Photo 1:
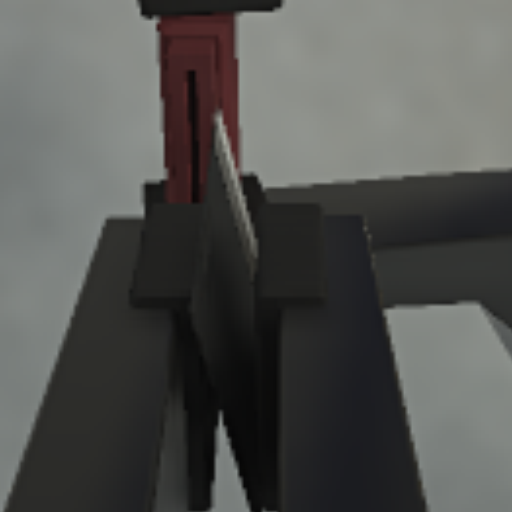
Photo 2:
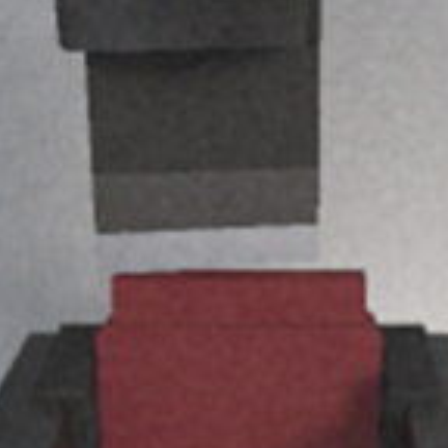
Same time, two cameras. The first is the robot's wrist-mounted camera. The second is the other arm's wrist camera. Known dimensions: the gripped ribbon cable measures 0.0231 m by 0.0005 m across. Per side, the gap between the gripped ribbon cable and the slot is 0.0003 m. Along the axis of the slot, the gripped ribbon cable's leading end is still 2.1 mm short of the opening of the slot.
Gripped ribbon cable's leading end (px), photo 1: [242, 201]
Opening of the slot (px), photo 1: [195, 171]
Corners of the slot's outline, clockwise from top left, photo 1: [185, 72], [195, 72], [203, 263], [195, 263]
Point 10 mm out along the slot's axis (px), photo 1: [189, 210]
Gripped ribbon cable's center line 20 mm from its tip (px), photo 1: [236, 290]
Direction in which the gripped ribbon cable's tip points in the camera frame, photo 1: [-0.01, -0.45, 0.89]
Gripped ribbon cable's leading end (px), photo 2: [210, 267]
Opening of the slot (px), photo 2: [239, 273]
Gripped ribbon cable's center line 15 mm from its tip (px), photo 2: [206, 121]
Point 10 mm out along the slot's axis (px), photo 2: [238, 182]
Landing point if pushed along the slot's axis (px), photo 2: [210, 286]
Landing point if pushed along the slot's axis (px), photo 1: [243, 193]
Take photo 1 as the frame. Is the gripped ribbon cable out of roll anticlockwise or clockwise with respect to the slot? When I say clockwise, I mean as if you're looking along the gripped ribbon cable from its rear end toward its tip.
Anticlockwise
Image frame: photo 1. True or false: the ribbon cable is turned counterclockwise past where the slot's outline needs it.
True
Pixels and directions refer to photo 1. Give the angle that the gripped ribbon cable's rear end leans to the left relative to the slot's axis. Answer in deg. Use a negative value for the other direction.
0
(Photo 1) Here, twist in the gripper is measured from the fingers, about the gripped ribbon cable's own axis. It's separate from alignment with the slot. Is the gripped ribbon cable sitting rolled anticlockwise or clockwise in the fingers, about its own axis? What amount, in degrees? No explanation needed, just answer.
12° anticlockwise
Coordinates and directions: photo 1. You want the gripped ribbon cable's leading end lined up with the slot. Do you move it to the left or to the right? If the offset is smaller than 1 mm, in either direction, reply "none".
Left
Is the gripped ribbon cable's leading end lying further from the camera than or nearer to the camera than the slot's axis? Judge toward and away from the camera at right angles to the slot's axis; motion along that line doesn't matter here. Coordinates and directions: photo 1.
Further
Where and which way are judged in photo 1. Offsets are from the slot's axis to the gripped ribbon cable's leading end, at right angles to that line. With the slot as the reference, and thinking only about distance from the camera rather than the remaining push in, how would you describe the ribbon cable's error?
Further from the camera than the target
